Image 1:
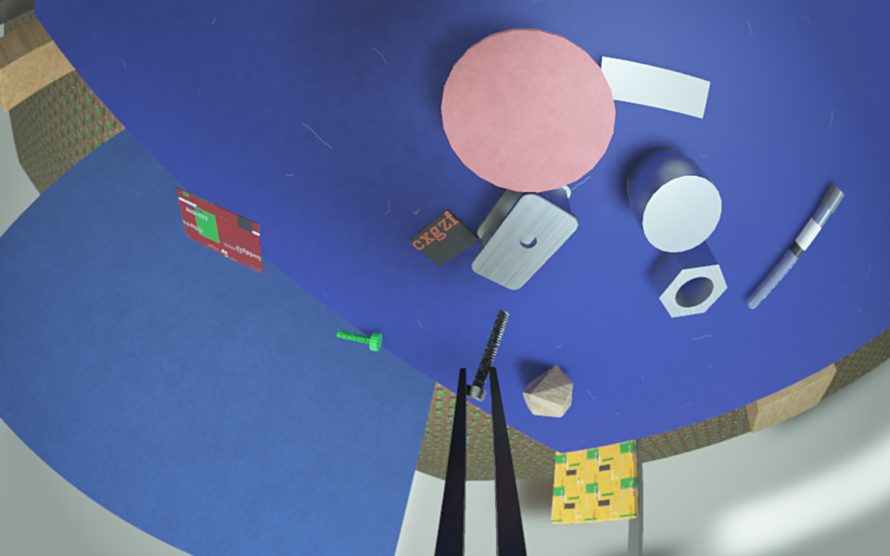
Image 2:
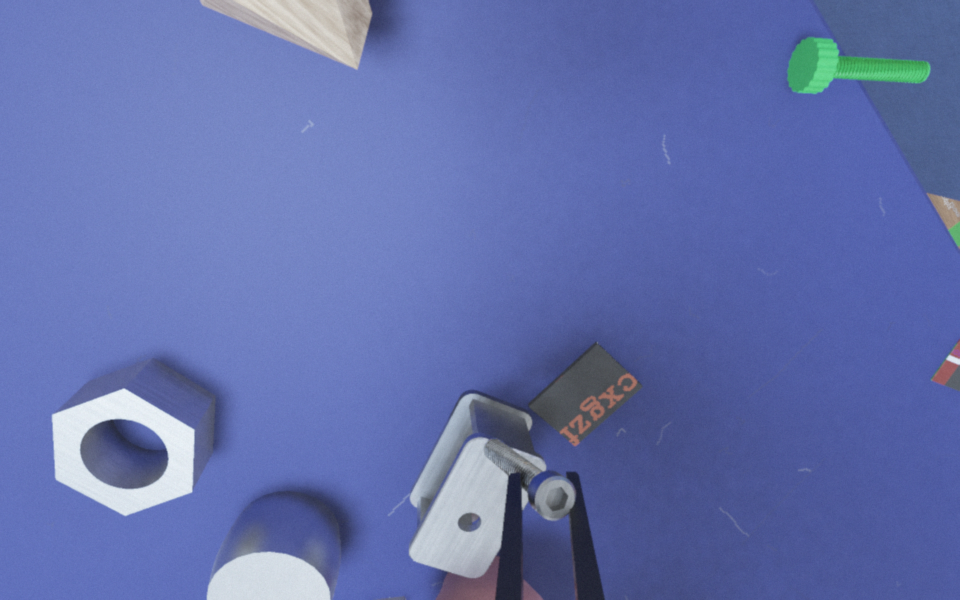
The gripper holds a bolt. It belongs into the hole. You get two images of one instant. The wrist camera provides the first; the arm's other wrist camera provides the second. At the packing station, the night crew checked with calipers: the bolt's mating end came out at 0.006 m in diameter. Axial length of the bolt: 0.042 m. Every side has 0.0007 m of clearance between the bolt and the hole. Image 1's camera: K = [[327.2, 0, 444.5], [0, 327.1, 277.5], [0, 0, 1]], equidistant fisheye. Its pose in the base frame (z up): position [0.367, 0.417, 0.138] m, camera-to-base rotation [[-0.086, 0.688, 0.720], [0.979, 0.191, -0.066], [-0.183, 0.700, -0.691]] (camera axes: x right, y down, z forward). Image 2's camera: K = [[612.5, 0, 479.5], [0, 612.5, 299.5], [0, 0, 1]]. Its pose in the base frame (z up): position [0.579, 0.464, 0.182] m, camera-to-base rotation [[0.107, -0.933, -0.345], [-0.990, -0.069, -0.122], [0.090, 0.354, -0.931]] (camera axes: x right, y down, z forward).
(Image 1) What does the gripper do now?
Tilt the bolt's back end 14° right and 18° towards the camera, pivoting on its leading end. Shift the bolt 9.4 mm right and 33.5 mm towards the camera. Then guide it straight in.
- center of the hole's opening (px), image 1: (528, 241)
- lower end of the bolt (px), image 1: (504, 312)
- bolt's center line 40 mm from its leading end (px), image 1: (474, 393)
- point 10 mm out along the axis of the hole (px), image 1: (528, 257)
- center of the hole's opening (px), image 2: (469, 522)
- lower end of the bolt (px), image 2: (493, 448)
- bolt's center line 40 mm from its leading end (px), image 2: (552, 495)
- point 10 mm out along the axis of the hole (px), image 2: (472, 545)
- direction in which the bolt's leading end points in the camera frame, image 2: [-0.29, -0.02, 0.96]
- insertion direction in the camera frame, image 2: [-0.09, -0.35, 0.93]
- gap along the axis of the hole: 11.3 mm
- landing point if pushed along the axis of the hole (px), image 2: (489, 426)
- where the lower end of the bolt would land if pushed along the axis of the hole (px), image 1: (505, 294)
